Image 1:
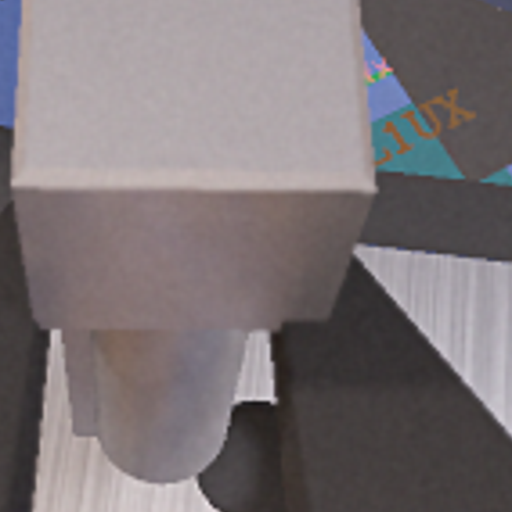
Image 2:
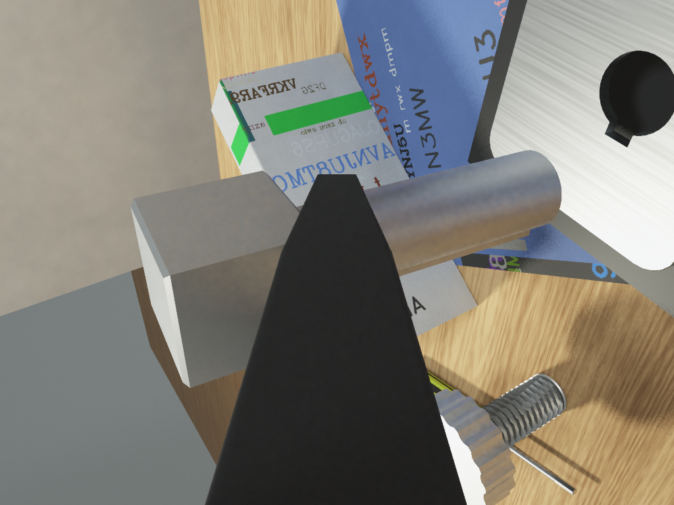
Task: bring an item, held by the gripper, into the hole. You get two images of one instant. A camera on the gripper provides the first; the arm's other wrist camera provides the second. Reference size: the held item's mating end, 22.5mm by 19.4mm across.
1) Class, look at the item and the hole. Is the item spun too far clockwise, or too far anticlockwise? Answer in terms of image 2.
anticlockwise
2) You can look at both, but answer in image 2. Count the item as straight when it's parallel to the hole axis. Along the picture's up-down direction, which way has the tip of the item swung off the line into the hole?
Downward
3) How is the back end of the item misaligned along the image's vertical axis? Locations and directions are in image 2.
Tilted up
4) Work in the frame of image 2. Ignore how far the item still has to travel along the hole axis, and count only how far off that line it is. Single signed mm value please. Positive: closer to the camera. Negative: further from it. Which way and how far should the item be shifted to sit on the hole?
10.2
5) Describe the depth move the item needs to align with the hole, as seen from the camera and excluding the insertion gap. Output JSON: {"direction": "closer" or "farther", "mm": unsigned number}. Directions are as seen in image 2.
{"direction": "closer", "mm": 10.2}
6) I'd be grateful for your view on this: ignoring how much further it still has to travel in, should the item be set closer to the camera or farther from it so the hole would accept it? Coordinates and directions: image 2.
closer
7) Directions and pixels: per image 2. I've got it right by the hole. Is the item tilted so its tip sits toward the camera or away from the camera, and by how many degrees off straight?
Tip toward the camera, 4°
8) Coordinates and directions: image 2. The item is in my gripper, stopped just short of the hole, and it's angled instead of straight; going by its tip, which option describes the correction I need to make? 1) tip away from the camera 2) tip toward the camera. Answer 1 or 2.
1
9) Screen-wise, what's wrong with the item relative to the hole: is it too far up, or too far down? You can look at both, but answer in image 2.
It's too far down on the screen.
